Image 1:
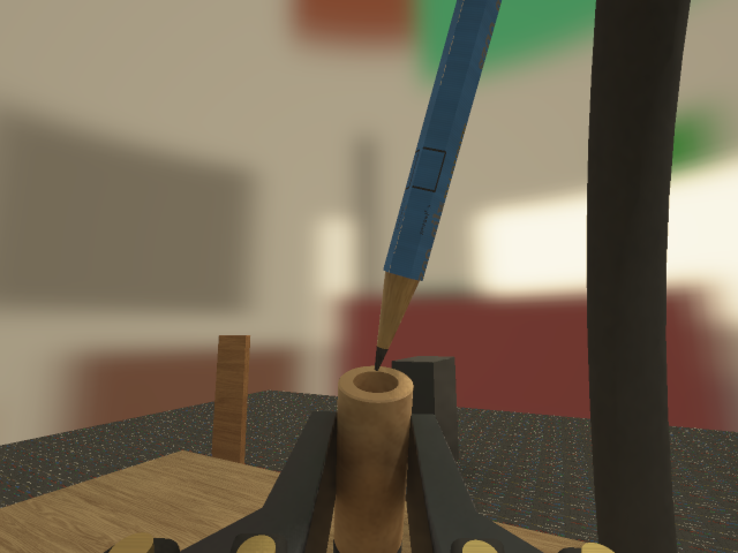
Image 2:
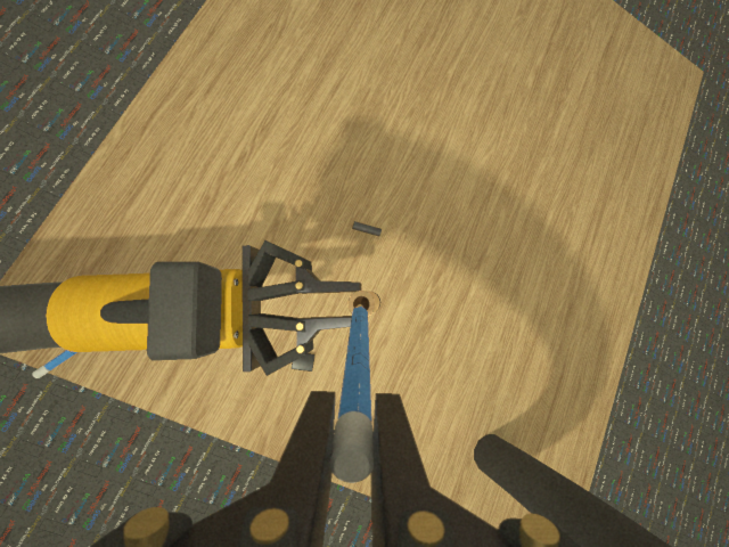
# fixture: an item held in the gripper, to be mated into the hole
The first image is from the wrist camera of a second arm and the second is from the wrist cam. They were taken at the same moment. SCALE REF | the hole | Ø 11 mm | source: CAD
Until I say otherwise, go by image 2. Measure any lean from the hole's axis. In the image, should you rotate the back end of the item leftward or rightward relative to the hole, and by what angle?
Leftward, 7°
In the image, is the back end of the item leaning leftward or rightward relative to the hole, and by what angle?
Rightward, 7°
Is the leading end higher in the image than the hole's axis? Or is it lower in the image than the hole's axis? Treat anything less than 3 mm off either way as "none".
none
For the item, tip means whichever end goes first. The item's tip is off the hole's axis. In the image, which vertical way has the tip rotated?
Up
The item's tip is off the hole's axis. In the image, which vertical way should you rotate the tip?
Down
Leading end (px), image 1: [376, 370]
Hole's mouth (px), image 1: [375, 381]
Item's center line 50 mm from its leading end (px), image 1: [433, 163]
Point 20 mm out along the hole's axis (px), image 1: [379, 301]
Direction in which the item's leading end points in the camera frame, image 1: [-0.26, 0.96, 0.07]
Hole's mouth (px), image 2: [361, 304]
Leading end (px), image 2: [360, 304]
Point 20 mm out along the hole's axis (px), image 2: [357, 305]
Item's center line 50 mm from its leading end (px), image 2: [358, 328]
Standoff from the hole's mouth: 3.1 mm
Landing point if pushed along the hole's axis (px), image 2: [360, 304]
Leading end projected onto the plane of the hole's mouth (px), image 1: [375, 382]
